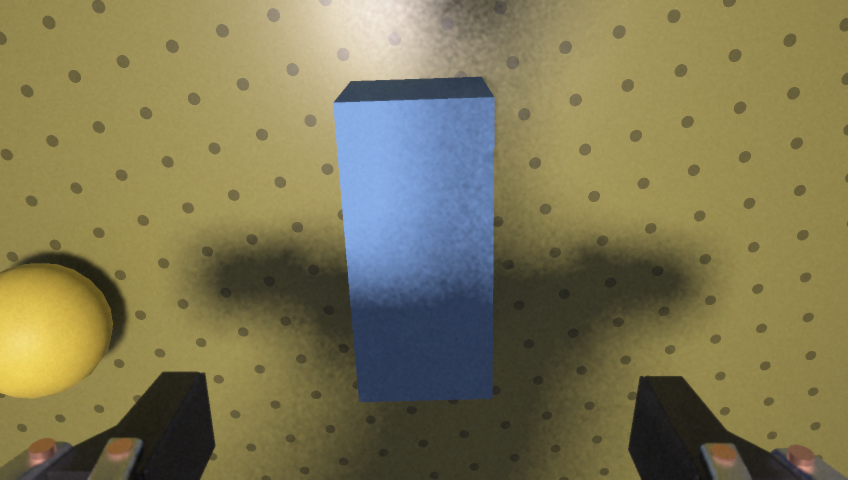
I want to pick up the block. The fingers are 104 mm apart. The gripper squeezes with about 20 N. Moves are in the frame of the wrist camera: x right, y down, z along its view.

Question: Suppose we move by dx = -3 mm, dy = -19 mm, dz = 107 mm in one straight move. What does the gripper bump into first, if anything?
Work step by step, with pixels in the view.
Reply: Path of the gripper's tip: [422, 411] to [414, 295]
Height above the table: 140 mm to 33 mm
Nothing is in the way.
Answer: Nothing
